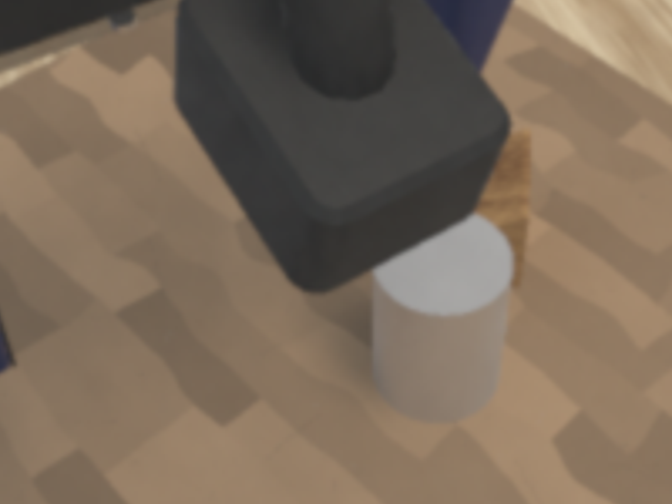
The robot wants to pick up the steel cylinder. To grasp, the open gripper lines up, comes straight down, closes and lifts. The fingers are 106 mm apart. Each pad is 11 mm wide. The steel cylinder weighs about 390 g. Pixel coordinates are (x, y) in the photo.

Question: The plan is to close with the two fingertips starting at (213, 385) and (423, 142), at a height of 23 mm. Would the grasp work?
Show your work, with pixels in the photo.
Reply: Way in: clear.
Between the pads: nothing. They close 15 mm to the side of it.
Answer: No
